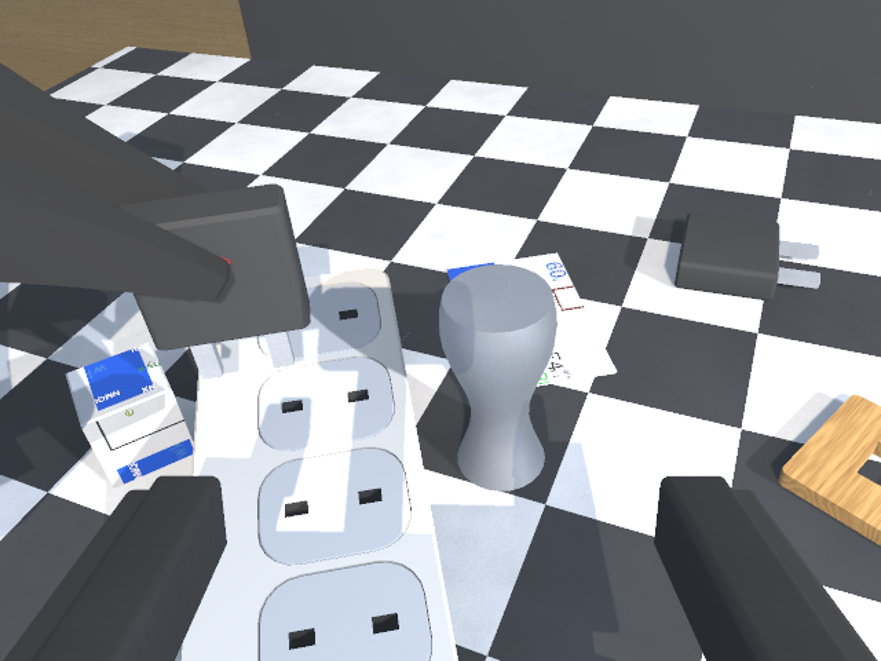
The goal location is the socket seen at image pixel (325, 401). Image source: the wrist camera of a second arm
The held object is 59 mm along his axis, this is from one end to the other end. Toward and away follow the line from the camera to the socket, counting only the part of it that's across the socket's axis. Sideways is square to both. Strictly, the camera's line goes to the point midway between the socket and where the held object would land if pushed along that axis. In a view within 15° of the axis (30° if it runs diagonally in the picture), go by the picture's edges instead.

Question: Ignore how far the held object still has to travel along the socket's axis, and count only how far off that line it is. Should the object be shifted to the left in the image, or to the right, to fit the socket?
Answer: It should be shifted to the right.
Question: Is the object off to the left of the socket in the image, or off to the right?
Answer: It's off to the left.
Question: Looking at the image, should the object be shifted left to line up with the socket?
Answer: No
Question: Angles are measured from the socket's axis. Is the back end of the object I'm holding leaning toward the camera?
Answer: No.
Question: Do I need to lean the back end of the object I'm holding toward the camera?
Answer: Yes.
